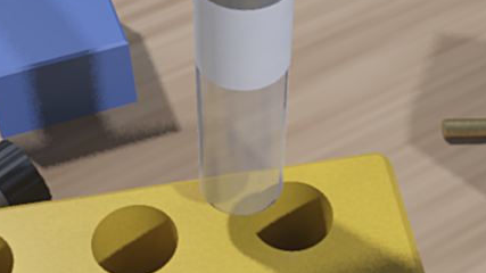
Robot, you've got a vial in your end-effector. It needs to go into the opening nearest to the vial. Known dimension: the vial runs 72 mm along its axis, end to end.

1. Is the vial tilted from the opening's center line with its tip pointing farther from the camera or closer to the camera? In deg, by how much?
3° closer

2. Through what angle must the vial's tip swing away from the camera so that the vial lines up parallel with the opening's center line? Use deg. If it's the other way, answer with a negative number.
3

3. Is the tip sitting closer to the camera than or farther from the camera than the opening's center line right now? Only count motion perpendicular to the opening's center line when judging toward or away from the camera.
Farther

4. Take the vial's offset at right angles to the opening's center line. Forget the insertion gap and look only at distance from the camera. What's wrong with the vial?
Too far from the camera.

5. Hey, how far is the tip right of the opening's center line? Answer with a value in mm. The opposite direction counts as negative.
-9.9

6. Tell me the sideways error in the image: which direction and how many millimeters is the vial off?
Left, 9.9 mm

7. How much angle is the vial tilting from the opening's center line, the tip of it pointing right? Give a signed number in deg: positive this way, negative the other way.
-1

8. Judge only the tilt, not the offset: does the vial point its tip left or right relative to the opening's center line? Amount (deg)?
1° left

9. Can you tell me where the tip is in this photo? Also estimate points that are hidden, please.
(241, 184)

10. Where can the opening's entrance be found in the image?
(291, 215)

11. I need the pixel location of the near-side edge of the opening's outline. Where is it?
(292, 251)

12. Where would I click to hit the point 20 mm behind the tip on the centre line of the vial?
(242, 116)

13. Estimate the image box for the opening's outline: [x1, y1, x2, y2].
[250, 181, 333, 251]

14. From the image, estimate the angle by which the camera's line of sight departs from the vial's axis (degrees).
38

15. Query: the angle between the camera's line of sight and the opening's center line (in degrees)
33

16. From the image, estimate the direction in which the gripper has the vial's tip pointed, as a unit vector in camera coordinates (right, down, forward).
[-0.10, 0.67, 0.74]

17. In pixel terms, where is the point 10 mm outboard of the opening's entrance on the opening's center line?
(292, 187)

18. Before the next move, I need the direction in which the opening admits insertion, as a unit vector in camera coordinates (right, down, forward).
[-0.08, 0.62, 0.78]

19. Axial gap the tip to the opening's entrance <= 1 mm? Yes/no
No

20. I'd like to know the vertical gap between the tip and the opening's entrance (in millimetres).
8.4

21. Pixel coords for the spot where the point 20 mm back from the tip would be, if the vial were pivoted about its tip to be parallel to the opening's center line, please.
(239, 121)

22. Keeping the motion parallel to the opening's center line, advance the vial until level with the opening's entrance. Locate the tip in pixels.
(242, 208)
